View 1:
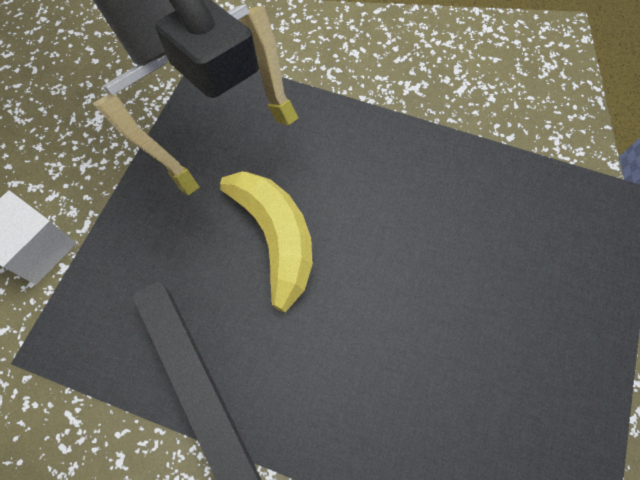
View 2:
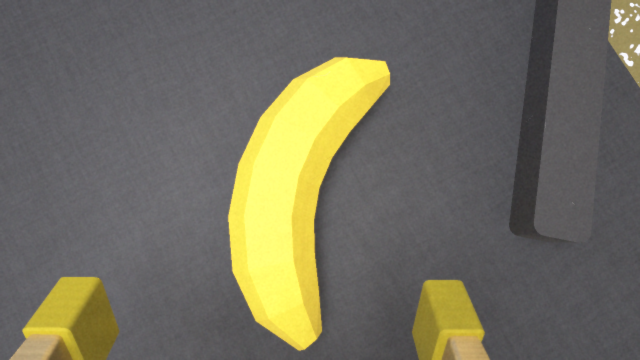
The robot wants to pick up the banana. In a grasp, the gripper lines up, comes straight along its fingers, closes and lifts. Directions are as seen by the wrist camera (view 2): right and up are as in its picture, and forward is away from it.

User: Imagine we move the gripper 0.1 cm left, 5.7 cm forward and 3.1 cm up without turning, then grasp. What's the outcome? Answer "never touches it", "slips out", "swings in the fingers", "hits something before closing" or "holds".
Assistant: holds
